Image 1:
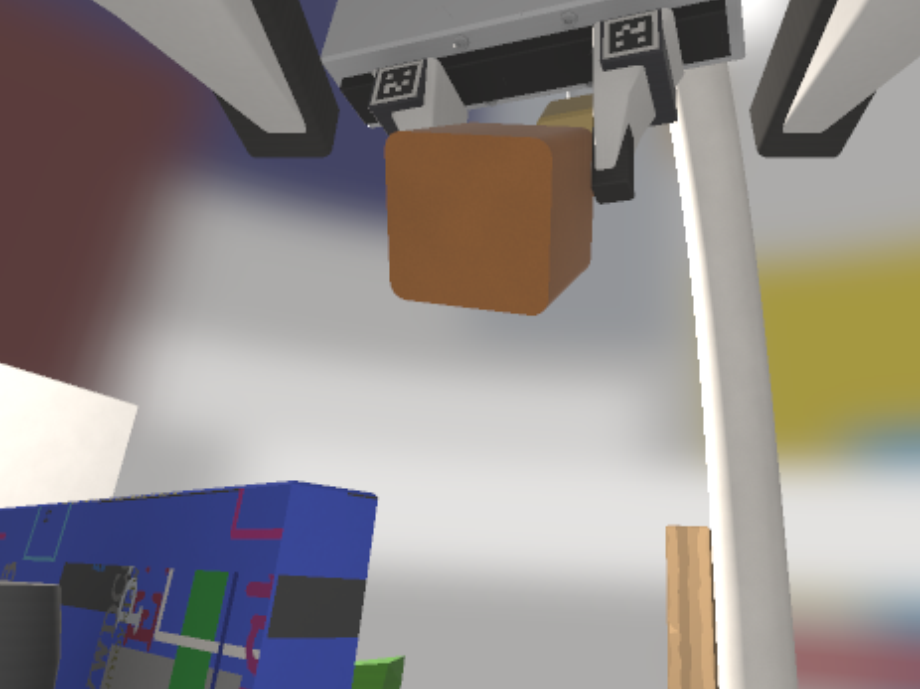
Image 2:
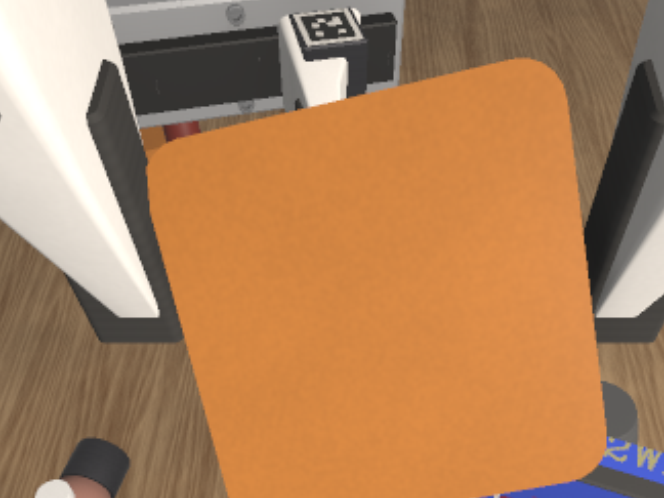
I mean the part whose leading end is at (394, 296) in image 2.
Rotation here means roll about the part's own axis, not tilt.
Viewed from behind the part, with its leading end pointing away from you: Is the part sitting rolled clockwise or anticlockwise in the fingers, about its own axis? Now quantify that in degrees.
12° anticlockwise
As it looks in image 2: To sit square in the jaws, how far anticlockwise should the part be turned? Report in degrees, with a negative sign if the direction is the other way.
-12
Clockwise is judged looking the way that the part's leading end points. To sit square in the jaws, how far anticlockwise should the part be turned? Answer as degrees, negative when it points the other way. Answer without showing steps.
-12
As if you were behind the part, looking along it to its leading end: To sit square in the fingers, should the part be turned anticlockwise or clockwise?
clockwise
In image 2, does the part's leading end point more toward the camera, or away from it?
away
